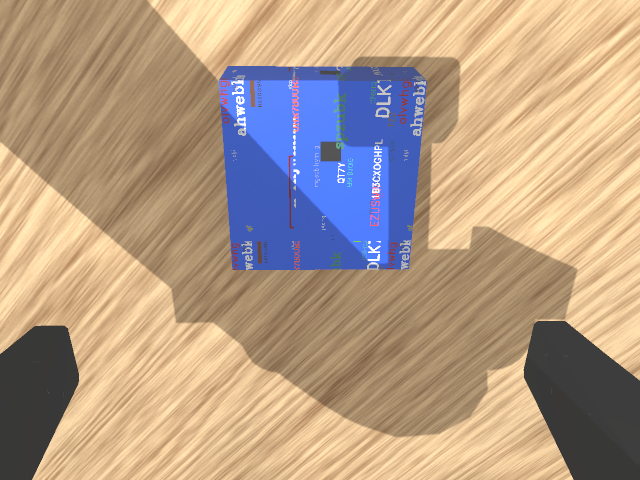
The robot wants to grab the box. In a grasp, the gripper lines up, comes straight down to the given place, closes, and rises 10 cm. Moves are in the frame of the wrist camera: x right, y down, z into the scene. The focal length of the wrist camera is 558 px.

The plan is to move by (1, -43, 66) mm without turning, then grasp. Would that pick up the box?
No.
